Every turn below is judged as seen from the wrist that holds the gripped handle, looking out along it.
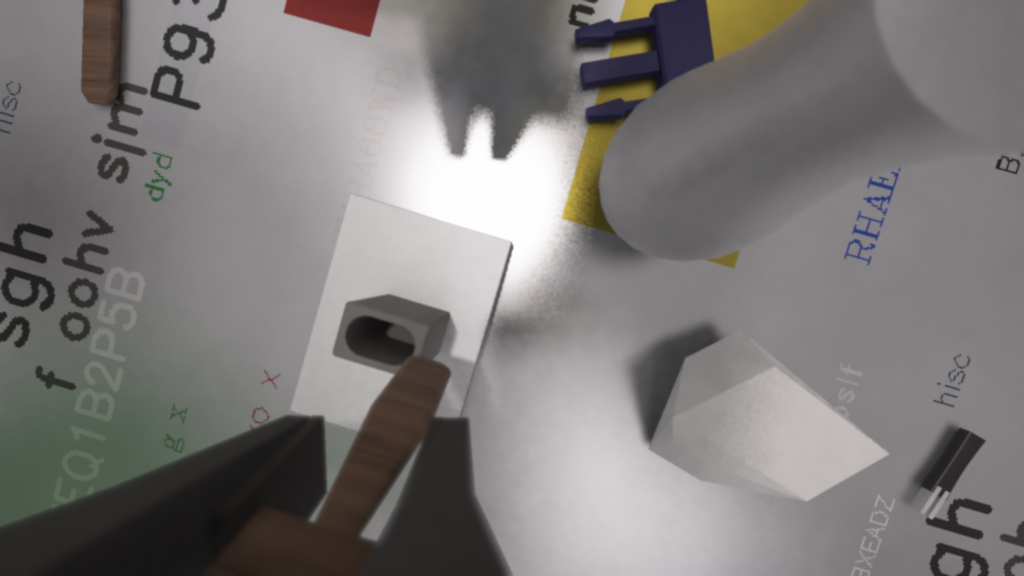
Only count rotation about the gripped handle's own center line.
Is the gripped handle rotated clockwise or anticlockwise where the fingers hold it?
clockwise
